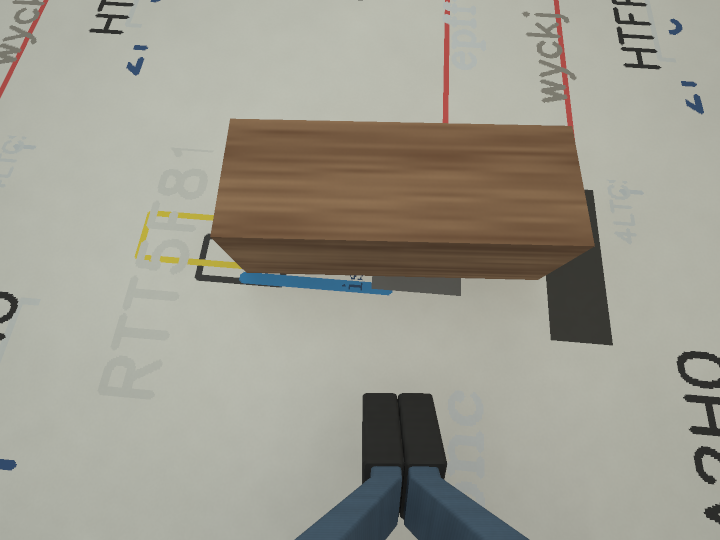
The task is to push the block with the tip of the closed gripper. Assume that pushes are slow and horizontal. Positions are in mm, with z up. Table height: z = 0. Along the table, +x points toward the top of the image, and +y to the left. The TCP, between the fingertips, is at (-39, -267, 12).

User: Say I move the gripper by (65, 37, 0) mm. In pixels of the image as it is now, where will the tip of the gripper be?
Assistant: (279, 214)

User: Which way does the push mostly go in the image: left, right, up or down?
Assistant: up

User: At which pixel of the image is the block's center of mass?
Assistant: (395, 205)

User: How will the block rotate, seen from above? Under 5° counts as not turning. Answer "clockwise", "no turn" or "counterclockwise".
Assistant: clockwise
